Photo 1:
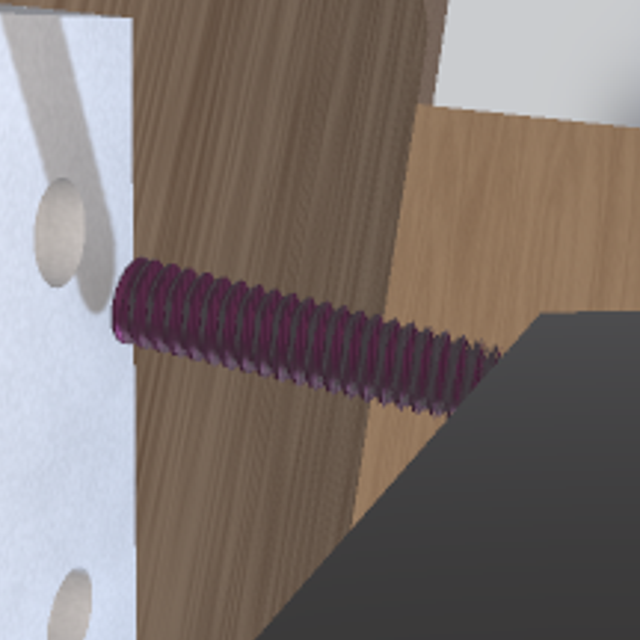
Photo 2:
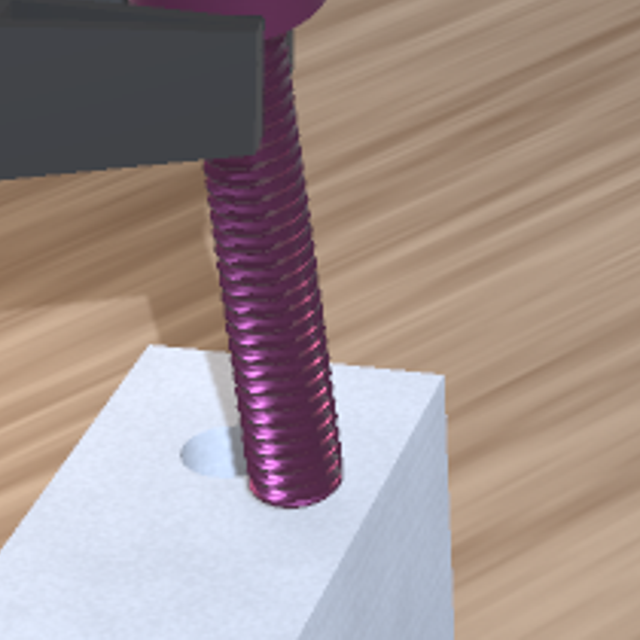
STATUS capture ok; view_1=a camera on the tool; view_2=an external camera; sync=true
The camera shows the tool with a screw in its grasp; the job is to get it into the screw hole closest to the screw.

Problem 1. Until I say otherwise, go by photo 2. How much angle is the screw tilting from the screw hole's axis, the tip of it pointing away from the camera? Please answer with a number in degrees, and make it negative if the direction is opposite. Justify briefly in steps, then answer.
Tip at [297, 481]
30 mm back along its center line: [262, 234]
If it were straight, that would be at [282, 215]
The difference has a component of 15.3 px closer to the camera
At about 4.51 px/mm, that's 15.3 / 4.51 = 3.4 mm
Its rear end leans asin(3.4 / 30) = 7° that way, so its tip points farther from the camera
Final answer: 7
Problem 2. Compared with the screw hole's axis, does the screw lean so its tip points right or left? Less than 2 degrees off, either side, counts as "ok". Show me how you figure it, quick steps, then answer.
Tip at [297, 481]
30 mm back along its center line: [262, 234]
If it were straight, that would be at [282, 215]
The difference has a component of 20.6 px left
At about 10.15 px/mm, that's 20.6 / 10.15 = 2.0 mm
Its rear end leans asin(2.0 / 30) = 4° that way, so its tip points right
Final answer: right
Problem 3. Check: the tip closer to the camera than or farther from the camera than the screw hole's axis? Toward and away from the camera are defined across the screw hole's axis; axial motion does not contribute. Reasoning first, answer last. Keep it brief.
Photo 2: tip at [297, 481], screw hole at [231, 451]
Photo 1: tip at [129, 299], screw hole at [60, 233]
Let g be the gap along the axis, d the offset away from photo 2's camera, and s the offset to the right in photo 2
s ≈ 6.6 mm
In photo 2 it looks -3.5 mm out along the axis: 0.87 g + 0.5 d = -3.5
In photo 1 it looks 6.3 mm across the axis (down is positive): -0.85 d - 0.53 s = 6.3
Solving: g = 2.6 mm, d = -11.5 mm
Final answer: closer
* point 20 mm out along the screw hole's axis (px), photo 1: [264, 255]
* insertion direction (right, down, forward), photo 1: [-0.99, -0.11, 0.00]
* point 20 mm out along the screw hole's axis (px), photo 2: [220, 280]
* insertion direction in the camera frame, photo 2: [0.03, 0.94, 0.34]
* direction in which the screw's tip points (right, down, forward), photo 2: [0.09, 0.89, 0.45]
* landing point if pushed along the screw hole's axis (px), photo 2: [298, 503]
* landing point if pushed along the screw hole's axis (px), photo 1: [105, 296]
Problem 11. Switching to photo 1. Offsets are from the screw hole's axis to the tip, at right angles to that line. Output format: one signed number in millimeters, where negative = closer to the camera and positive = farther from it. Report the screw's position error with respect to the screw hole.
11.8
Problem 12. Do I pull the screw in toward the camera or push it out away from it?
Pull it in toward the camera, 11.8 mm.
